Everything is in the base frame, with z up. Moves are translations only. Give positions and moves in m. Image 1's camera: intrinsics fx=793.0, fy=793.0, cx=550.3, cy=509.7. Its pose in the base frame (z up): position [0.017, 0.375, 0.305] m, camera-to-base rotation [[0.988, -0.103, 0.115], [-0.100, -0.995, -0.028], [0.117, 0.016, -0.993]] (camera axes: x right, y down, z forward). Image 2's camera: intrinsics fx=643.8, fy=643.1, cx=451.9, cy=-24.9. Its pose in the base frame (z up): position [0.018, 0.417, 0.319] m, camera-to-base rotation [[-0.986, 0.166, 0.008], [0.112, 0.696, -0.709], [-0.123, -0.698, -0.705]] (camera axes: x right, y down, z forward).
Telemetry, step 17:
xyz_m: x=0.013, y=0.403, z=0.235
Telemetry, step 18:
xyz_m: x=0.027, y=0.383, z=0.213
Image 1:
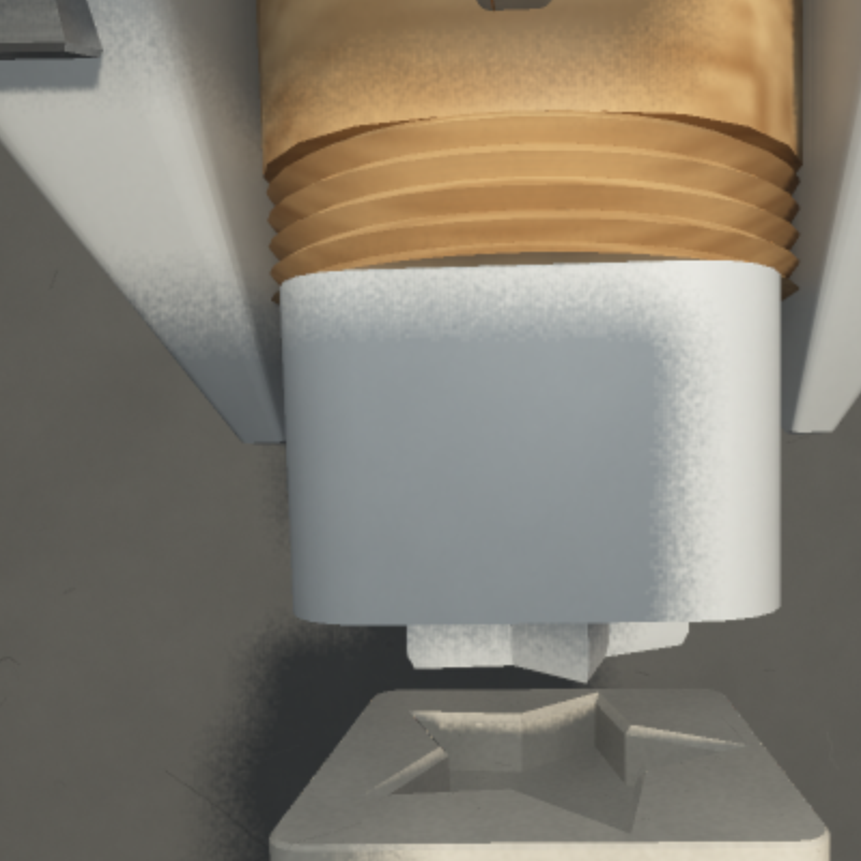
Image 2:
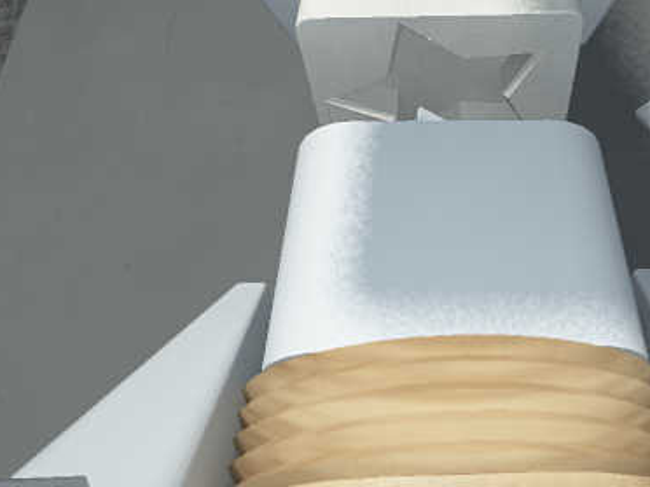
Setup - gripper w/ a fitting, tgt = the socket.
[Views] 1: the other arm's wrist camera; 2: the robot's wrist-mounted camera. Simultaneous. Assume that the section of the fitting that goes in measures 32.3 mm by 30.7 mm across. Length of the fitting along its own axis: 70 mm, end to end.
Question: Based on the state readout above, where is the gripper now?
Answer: x=0.027, y=0.383, z=0.213

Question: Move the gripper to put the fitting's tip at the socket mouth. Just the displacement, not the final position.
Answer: x=-0.001, y=-0.011, z=0.002
